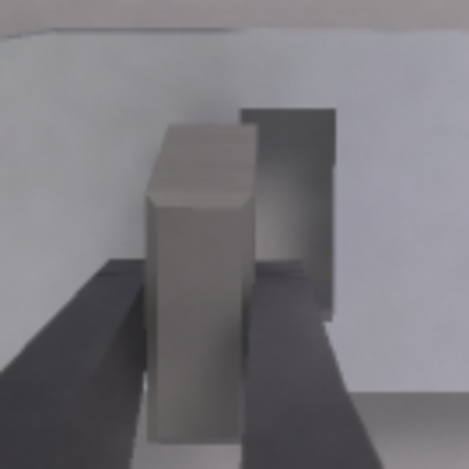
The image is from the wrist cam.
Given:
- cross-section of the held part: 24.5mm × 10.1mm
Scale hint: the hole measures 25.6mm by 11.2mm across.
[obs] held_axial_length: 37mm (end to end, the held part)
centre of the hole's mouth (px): [286, 216]
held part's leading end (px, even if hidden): [212, 226]
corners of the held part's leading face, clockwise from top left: [178, 132], [246, 132], [246, 319], [179, 318]
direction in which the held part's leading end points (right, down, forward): [0.01, -0.16, 0.99]
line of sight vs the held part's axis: 14°
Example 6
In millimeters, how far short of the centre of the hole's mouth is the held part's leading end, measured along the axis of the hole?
Hard to tell from nearly end-on: roughly 0 to 18 mm. A side view would help.
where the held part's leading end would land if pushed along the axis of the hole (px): [213, 223]
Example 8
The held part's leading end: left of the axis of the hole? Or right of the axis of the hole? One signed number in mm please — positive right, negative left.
-8.6
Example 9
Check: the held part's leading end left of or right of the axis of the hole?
left
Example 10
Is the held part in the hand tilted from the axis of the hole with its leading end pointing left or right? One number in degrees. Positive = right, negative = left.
0
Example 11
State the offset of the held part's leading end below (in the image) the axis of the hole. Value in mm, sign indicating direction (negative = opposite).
0.8
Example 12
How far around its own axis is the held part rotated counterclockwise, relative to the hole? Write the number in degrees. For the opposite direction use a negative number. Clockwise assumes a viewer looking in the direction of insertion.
0
